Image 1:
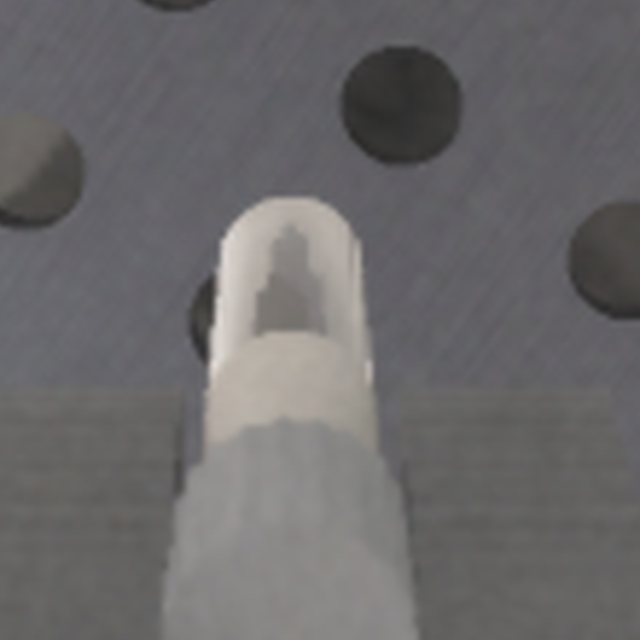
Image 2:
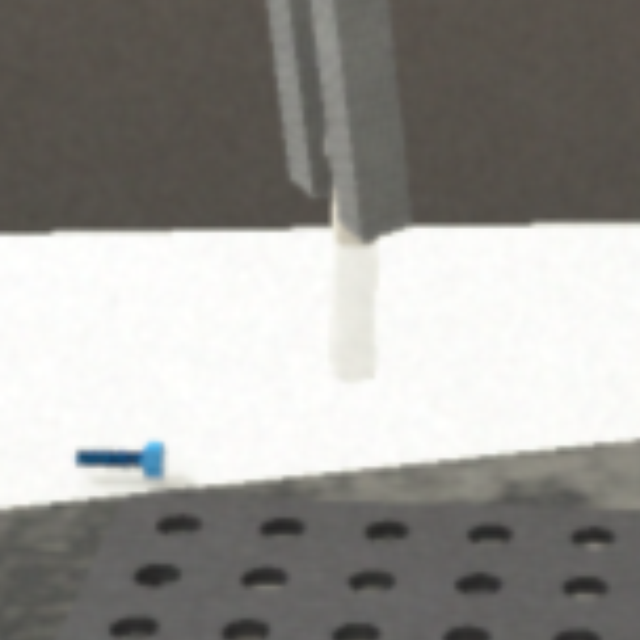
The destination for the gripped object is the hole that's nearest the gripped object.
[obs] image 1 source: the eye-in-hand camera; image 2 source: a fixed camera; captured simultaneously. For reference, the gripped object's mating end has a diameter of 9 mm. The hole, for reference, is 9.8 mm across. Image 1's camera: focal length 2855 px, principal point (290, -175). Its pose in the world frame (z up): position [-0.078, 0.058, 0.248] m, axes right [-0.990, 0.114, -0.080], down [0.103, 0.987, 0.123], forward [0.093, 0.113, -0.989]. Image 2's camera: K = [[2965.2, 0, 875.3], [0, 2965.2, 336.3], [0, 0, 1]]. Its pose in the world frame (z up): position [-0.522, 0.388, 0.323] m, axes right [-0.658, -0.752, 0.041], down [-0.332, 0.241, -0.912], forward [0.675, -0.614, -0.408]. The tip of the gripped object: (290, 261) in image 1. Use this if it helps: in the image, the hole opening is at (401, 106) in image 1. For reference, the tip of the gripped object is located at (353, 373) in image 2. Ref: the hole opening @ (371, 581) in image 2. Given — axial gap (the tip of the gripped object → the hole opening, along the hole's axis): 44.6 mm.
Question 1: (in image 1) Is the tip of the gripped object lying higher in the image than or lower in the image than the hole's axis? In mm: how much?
Lower, 0.1 mm
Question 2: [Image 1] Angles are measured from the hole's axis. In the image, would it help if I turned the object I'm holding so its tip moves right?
Yes
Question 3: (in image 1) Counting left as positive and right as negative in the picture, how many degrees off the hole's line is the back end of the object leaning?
-5°
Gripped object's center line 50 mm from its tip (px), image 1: (290, 549)
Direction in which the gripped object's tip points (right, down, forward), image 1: [0.00, -0.11, 0.99]
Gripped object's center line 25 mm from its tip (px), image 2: (355, 261)
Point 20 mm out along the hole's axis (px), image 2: (369, 494)
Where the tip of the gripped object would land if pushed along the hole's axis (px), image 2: (360, 571)
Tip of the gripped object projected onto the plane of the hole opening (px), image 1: (336, 106)
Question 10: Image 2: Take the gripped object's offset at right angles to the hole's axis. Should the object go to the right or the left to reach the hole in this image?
The right
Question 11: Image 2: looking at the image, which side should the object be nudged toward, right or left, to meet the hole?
right
